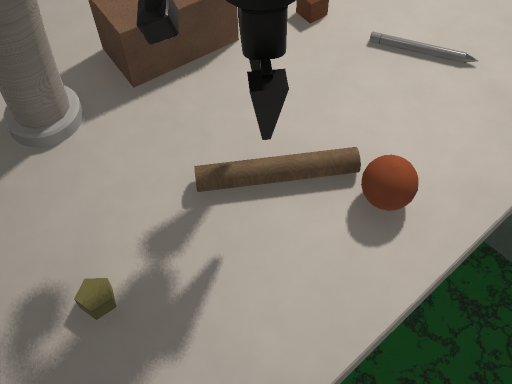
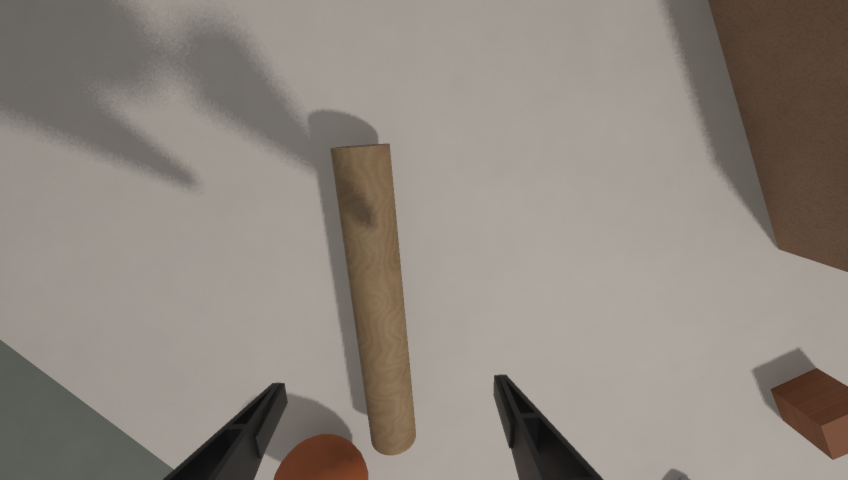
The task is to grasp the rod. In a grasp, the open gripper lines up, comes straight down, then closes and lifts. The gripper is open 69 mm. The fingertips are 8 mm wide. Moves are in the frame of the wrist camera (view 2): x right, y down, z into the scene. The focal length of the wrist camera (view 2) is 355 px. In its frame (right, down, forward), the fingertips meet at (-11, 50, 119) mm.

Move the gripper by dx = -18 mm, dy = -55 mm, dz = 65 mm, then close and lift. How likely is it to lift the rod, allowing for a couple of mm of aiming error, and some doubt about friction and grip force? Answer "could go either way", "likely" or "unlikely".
could go either way
